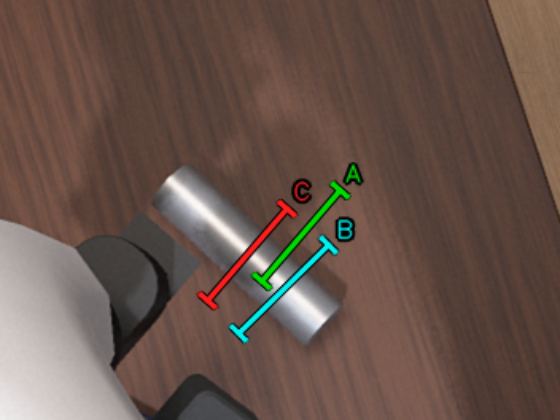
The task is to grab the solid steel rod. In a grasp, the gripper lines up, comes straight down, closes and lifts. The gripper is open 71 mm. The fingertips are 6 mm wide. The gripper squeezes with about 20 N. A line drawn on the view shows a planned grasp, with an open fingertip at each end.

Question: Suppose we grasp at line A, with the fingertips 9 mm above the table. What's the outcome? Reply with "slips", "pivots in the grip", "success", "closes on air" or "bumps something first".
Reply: bumps something first
